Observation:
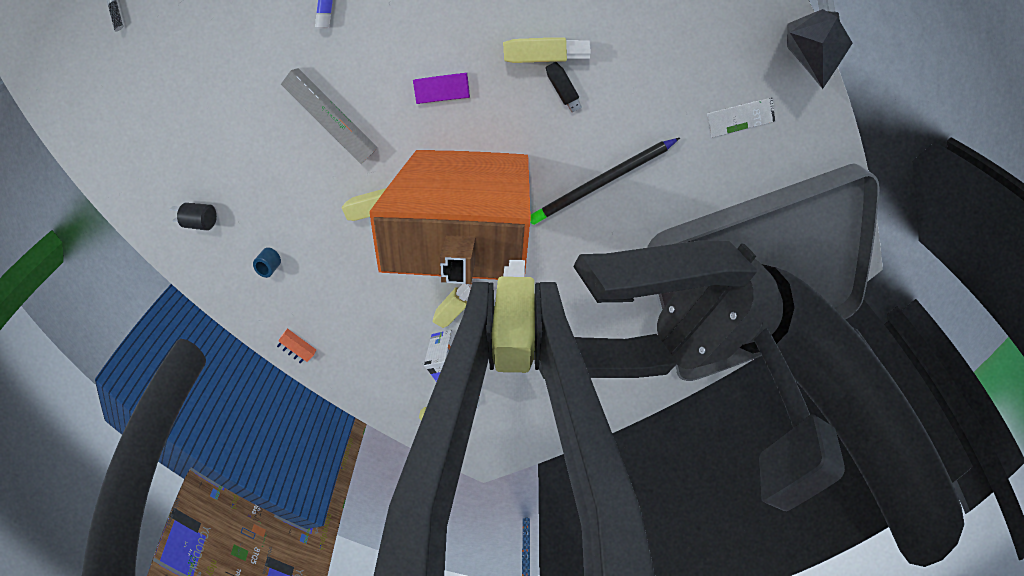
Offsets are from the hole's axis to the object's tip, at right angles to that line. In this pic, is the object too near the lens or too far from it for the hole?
Too near
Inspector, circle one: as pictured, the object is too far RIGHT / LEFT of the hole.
Right
